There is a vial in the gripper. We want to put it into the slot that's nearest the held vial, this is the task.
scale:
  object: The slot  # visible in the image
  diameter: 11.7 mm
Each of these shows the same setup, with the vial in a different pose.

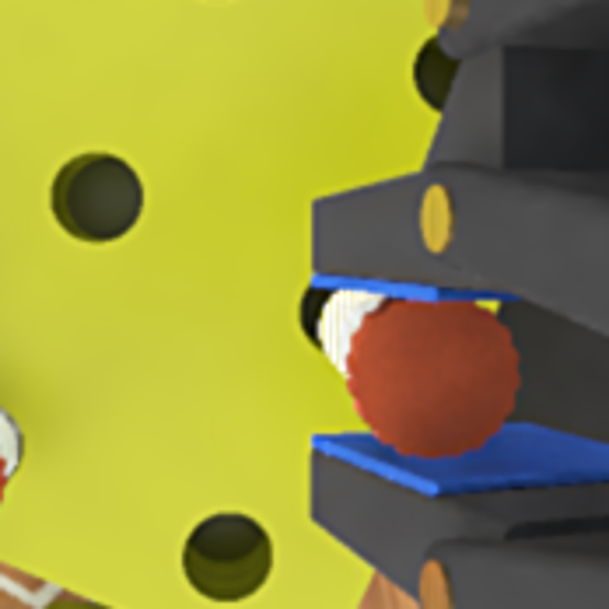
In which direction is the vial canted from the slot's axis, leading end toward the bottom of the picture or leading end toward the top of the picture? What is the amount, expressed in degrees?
0.1° down
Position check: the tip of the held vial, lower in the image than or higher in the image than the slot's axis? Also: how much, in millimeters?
0.0 mm
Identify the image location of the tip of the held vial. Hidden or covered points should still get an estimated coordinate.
(367, 327)

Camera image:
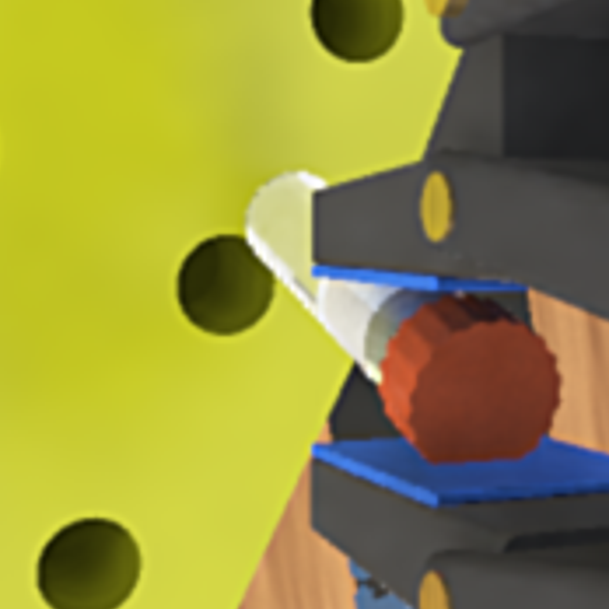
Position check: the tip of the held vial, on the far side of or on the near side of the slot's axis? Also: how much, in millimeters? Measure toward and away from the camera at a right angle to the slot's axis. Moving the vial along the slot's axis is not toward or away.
2.1 mm to the far side
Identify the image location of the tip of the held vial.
(291, 218)

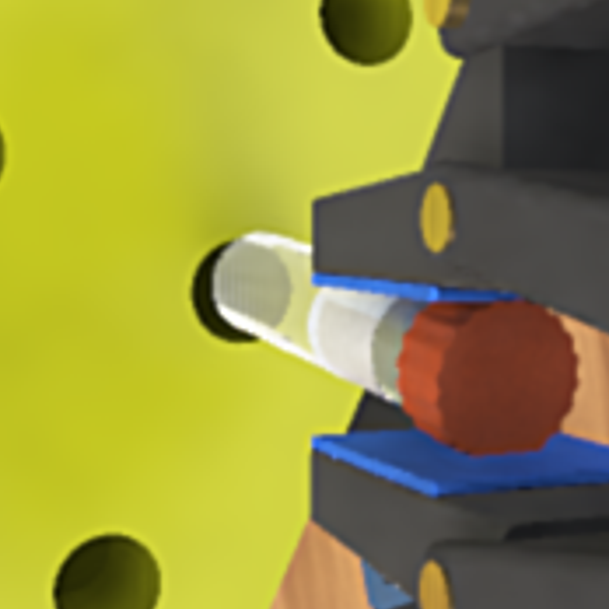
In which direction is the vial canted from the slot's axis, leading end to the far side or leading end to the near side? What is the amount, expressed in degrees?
4.8° to the near side
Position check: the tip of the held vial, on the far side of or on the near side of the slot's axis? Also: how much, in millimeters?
0.5 mm to the far side
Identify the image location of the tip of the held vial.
(256, 280)

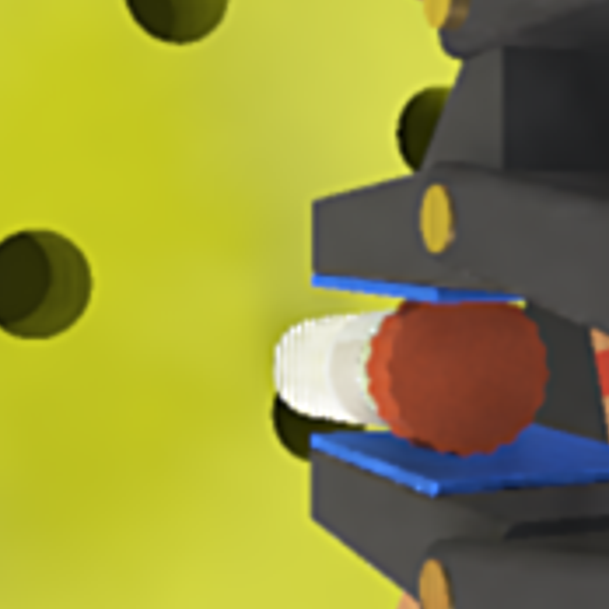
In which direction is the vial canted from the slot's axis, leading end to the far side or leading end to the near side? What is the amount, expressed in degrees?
8.1° to the far side
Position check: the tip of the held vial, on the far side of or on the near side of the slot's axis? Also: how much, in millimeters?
2.2 mm to the near side
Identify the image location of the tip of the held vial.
(318, 366)

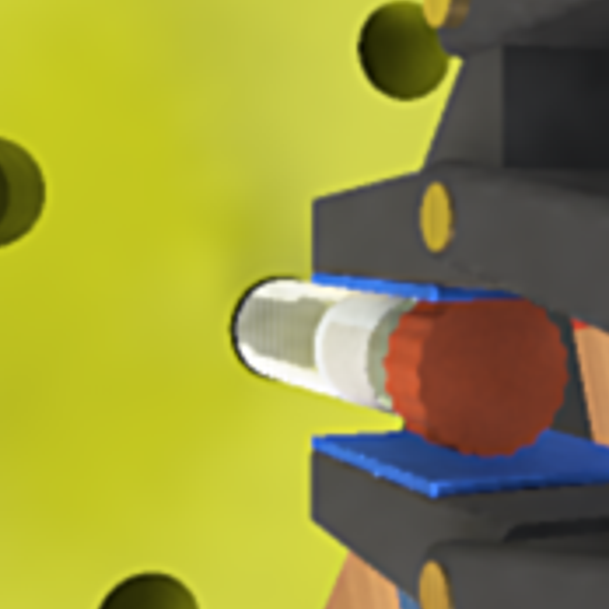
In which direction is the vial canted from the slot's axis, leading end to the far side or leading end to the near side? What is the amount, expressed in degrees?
0.0°
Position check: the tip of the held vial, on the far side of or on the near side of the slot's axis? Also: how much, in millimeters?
0.0 mm
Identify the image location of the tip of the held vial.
(281, 328)

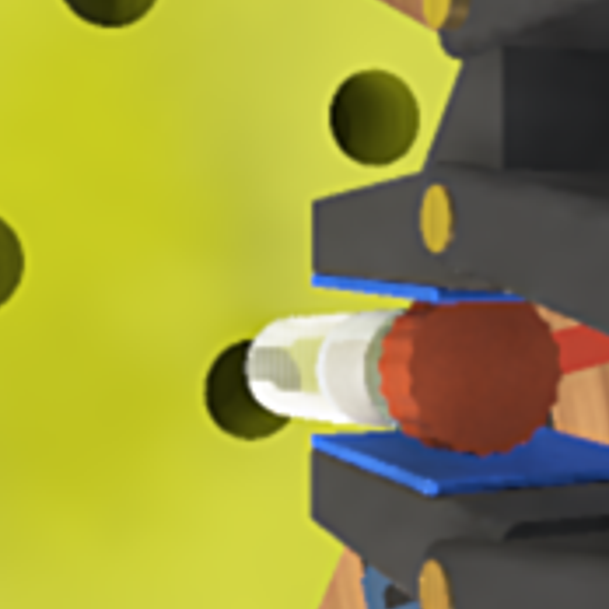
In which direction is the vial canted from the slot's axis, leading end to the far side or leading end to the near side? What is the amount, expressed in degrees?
3.2° to the far side
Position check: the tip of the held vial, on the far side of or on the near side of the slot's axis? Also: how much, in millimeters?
1.2 mm to the far side
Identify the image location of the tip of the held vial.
(292, 366)

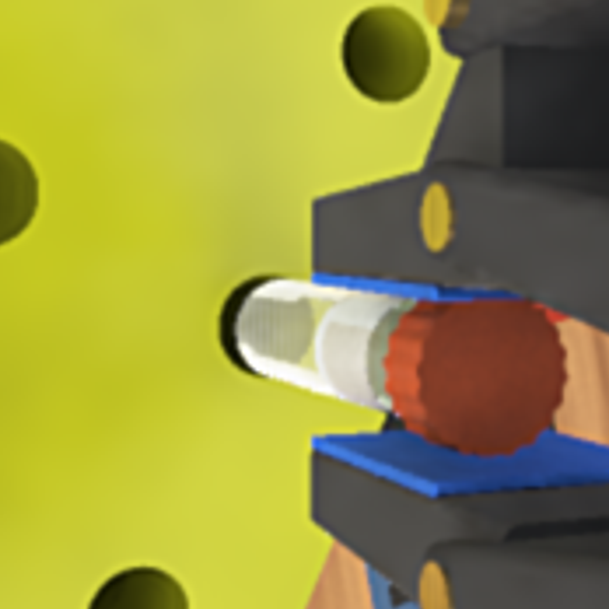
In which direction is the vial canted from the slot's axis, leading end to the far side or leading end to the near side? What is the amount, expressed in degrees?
3.4° to the far side
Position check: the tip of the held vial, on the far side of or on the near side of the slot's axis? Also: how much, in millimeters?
0.0 mm
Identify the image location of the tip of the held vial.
(281, 328)

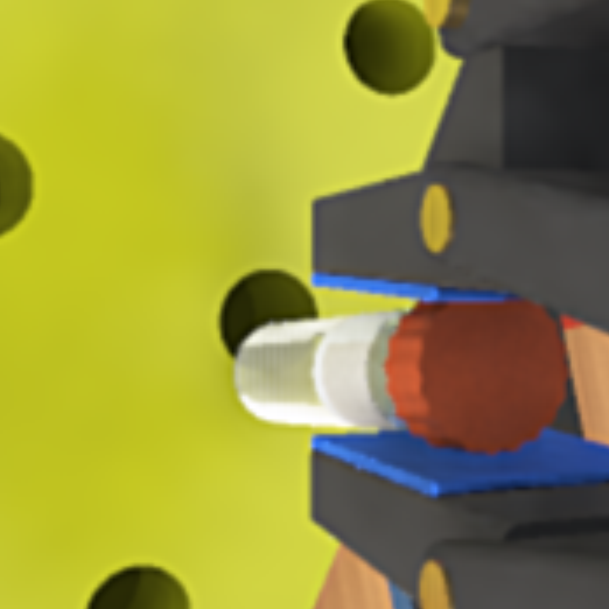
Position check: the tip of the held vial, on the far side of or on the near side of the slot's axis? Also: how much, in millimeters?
1.6 mm to the far side
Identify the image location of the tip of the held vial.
(279, 372)
